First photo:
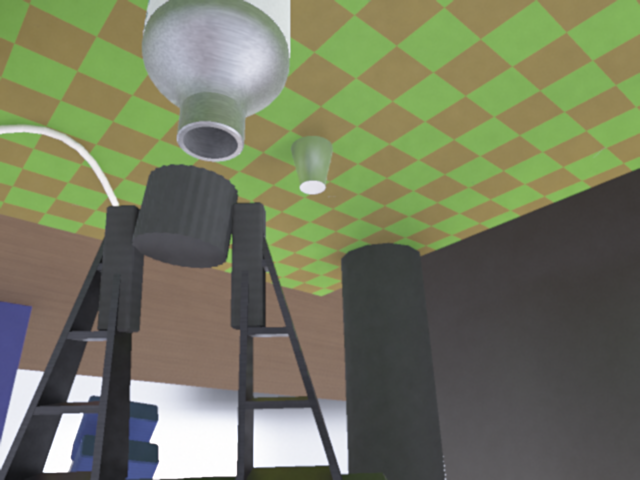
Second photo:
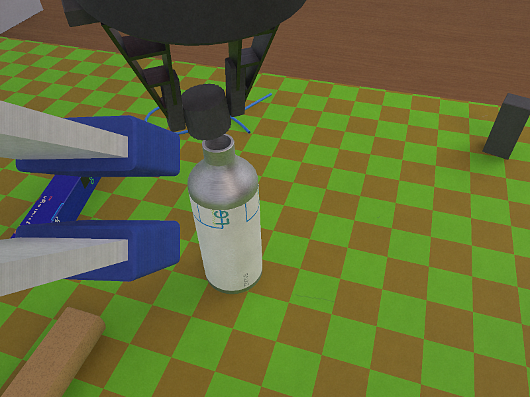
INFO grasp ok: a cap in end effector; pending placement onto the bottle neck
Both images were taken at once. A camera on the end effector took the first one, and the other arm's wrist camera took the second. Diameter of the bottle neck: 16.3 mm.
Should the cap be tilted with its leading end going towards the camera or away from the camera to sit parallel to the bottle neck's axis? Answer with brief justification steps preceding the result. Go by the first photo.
Leading end at (194, 187)
10 mm back along its center line: (186, 225)
If it were straight, that would be at (190, 224)
The difference has a component of 1.1 px away from the camera
At about 1.91 px/mm, that's 1.1 / 1.91 = 0.6 mm
Its back end leans asin(0.6 / 10) = 3° that way, so its leading end points towards the camera
=> Away

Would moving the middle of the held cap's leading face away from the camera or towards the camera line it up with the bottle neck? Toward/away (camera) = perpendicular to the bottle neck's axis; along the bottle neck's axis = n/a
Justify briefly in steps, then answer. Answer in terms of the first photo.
The first photo: leading end at (194, 187), bottle neck at (210, 143)
The second photo: leading end at (209, 125), bottle neck at (217, 142)
Let g be the gap along the axis, d the offset away from the first photo's camera, and s the offset to the right in the first photo
s ≈ -2.9 mm
In the first photo it looks 10.9 mm out along the axis: 0.81 g + 0.58 d + 0.01 s = 10.9
In the second photo it looks 8.1 mm out along the axis: 0.8 g - 0.59 d - 0.01 s = 8.1
Solving: g = 11.8 mm, d = 2.3 mm
=> Towards

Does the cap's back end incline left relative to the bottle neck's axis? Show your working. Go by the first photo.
Leading end at (194, 187)
10 mm back along its center line: (186, 225)
If it were straight, that would be at (190, 224)
The difference has a component of 4.5 px left
At about 4.45 px/mm, that's 4.5 / 4.45 = 1.0 mm
Its back end leans asin(1.0 / 10) = 6° that way, so its leading end points right
=> Yes

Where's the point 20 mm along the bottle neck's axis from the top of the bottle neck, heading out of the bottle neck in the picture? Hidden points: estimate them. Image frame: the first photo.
(204, 214)

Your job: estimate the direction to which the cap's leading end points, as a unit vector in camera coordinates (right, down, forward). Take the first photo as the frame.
[0.09, -0.91, 0.39]

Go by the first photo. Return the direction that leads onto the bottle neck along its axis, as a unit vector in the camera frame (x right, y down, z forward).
[-0.02, -0.90, 0.43]

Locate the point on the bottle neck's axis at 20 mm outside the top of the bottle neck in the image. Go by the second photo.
(213, 108)

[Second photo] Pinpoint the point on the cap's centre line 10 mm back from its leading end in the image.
(205, 109)

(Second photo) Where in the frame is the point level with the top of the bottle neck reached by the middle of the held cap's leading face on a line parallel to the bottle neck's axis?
(212, 145)

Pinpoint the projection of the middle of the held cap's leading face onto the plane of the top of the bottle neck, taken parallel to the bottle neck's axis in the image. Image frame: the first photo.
(198, 147)

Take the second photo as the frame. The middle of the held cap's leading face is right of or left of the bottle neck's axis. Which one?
Left

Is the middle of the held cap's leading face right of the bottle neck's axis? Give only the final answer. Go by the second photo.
No
